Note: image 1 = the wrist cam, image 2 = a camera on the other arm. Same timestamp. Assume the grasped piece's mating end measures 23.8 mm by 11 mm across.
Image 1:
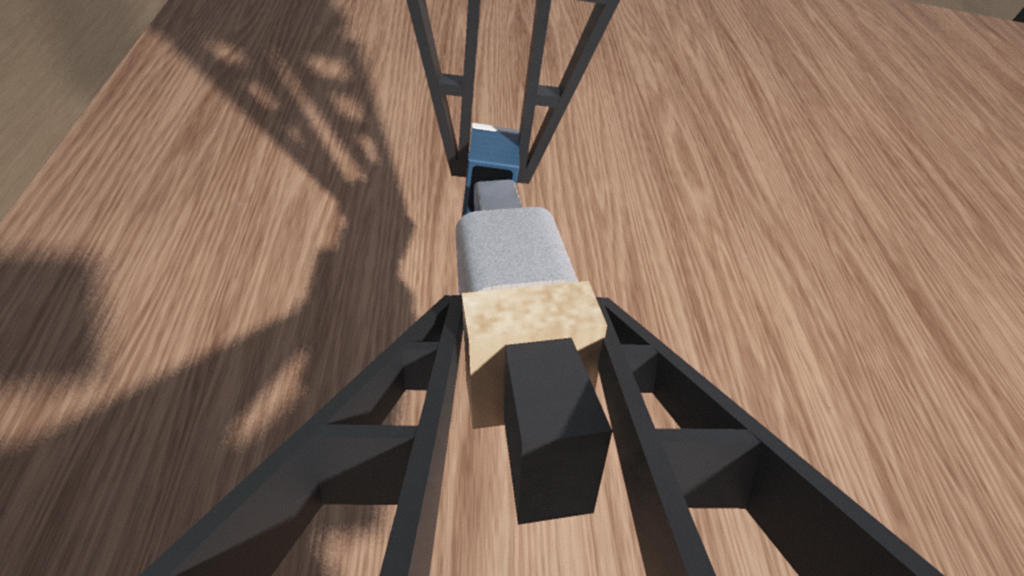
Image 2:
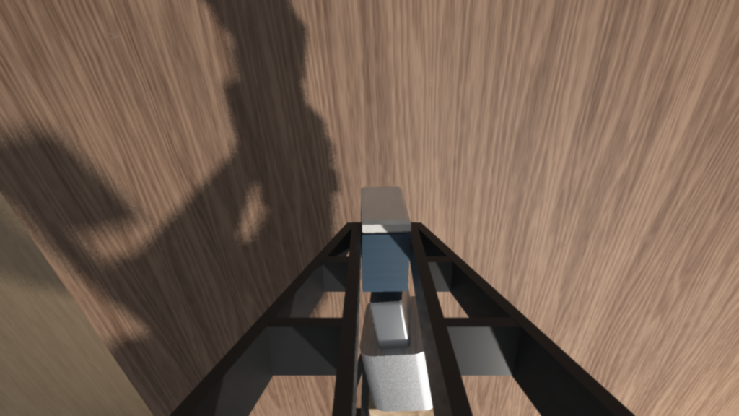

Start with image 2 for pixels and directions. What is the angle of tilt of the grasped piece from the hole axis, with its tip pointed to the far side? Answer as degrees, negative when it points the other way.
-1
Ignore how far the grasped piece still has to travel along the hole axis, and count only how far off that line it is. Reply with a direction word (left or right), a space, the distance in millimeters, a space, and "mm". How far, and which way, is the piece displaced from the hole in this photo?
right 1.9 mm
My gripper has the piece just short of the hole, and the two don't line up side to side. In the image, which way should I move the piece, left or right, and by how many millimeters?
Left, 1.9 mm
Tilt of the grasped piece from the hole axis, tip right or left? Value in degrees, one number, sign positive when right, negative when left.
-10
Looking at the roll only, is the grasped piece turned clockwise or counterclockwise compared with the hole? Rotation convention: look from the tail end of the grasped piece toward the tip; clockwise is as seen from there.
counterclockwise
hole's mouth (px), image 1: (487,205)
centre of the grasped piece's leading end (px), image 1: (493,215)
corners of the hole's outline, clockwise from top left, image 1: (472,164), (513,170), (501,241), (463,236)
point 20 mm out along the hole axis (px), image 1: (485,245)
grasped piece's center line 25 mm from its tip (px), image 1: (508,272)
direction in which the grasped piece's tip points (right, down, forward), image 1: [-0.17, -0.65, 0.74]
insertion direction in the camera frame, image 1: [0.00, -0.64, 0.77]
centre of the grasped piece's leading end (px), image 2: (387,280)
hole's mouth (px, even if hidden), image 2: (382,268)
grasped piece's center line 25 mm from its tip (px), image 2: (397,335)
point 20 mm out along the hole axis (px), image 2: (381,315)
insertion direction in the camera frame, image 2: [0.00, -0.91, -0.42]
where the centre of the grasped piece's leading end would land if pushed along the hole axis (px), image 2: (388,267)
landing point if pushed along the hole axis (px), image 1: (494,206)
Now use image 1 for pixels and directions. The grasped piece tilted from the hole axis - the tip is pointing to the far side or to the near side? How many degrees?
1° to the near side
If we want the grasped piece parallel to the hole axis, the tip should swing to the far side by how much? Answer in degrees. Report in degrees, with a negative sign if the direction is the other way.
+1
